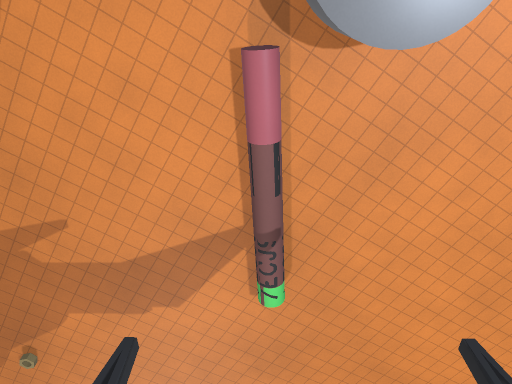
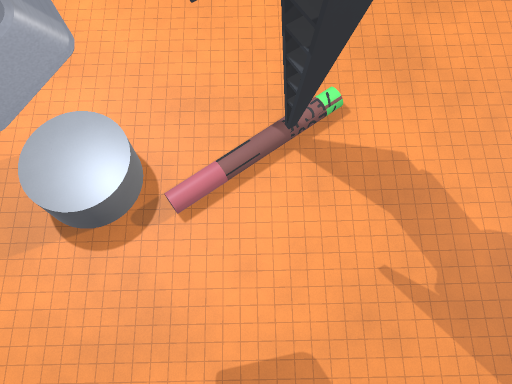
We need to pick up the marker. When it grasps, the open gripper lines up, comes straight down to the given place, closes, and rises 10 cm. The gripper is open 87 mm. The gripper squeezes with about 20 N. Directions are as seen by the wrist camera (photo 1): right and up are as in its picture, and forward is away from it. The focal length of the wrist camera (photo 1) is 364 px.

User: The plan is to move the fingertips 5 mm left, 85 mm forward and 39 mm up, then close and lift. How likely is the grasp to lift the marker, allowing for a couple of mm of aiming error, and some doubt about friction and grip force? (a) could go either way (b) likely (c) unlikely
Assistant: a

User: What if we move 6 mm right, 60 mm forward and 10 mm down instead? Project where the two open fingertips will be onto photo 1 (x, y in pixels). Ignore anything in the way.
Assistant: (196, 307) and (396, 308)

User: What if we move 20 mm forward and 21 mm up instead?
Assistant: (157, 253) and (425, 253)

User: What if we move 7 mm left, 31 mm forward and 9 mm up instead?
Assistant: (147, 281) and (390, 282)

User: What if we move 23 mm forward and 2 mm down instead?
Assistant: (160, 321) and (421, 322)

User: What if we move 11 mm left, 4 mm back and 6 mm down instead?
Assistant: (91, 369) and (425, 371)
